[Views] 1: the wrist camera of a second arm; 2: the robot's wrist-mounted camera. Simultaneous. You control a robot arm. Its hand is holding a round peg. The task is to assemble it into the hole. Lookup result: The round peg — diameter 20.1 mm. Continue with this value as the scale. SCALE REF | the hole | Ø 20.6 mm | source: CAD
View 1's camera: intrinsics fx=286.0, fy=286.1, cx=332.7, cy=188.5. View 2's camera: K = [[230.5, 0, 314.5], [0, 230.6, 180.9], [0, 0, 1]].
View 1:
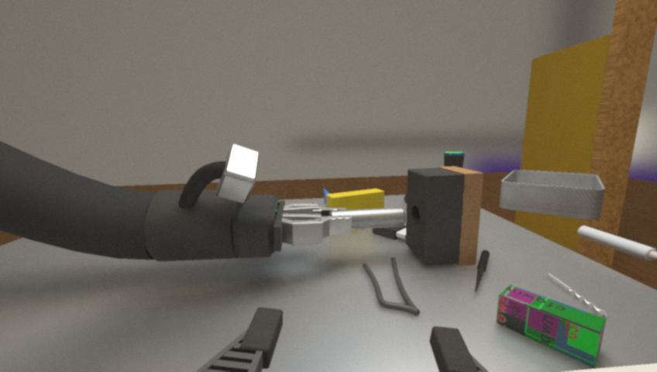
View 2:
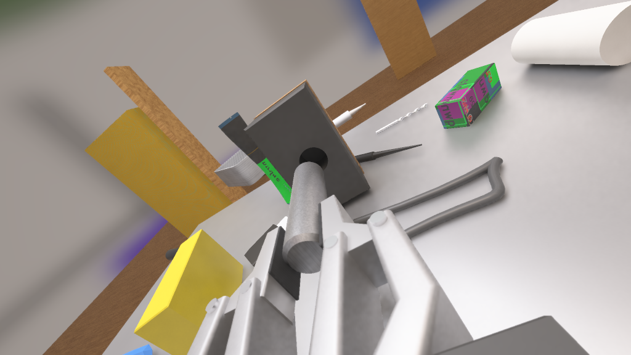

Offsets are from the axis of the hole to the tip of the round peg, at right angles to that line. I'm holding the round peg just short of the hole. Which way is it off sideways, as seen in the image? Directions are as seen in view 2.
Left.

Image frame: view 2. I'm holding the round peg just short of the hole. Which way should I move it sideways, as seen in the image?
Right.

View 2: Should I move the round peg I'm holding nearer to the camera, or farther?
I should move it nearer.

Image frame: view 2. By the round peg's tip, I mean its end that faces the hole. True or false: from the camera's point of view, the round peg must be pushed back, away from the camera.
False
